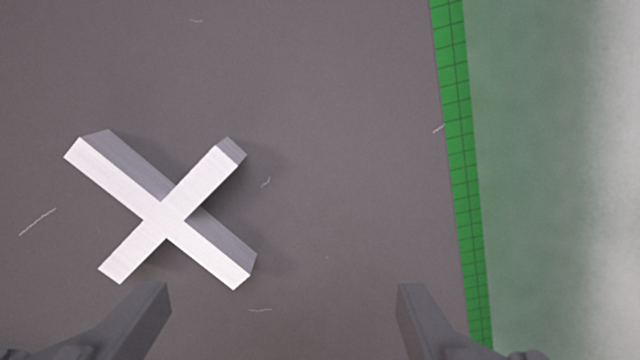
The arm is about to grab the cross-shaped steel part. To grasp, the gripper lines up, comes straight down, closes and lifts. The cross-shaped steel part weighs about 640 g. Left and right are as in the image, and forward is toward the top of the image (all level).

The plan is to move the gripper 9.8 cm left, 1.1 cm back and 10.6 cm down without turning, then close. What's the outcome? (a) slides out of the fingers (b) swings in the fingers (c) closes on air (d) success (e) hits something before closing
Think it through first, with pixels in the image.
Open fingertips: [92, 195] and [199, 196]
Their height above the table: 0.6 cm
Way in: a finger hits the cross-shaped steel part at [189, 214].
Answer: e
